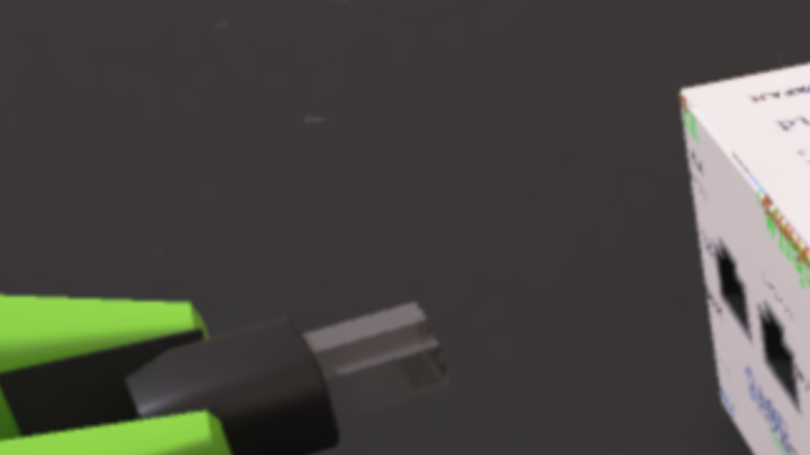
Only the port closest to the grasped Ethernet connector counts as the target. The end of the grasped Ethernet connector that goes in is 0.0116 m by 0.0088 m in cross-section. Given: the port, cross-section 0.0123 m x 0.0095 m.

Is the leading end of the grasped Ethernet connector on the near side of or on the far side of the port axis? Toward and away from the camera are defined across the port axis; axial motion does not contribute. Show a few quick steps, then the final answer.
Tip at [429, 345], port at [732, 291]
Gap along the axis ≈ 40.6 mm
Pushed straight in, it lands at [723, 275]
Its miss has a component of 5.3 px to the far side
Scale that way ≈ 1.55 px/mm
Offset = 5.3 / 1.55 = 3.4 mm
Final answer: Far side

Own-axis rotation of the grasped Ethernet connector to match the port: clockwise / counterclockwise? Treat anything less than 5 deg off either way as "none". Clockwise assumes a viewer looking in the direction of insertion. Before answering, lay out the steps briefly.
Across its tip, its midline runs from [423, 317] to [435, 373]
Matched to the port, that would run from [423, 316] to [436, 373]
So it's rolled about 2° clockwise
Final answer: none

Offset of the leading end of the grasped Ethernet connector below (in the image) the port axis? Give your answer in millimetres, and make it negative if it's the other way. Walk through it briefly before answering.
Tip at [429, 345], port at [732, 291]
Gap along the axis ≈ 40.6 mm
Pushed straight in, it lands at [723, 275]
Its miss has a component of 17.3 px toward the top of the picture
Scale that way ≈ 7.23 px/mm
Offset = 17.3 / 7.23 = 2.4 mm
Final answer: -2.4

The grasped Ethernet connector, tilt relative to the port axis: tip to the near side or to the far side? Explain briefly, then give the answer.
If it were straight, the grasped Ethernet connector would be seen about 88° from end-on
It's seen about 79° from end-on
Its rear end leans 88 - 79 = 9° to the near side, so its tip points to the far side
Final answer: Far side

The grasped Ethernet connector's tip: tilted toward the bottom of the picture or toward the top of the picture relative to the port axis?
Up

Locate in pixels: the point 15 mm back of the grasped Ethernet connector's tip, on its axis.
[315, 380]

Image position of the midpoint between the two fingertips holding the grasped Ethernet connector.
[222, 409]

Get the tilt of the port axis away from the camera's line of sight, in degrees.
78

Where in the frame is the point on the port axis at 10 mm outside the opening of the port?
[662, 308]

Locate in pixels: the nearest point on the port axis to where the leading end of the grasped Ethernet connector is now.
[435, 363]
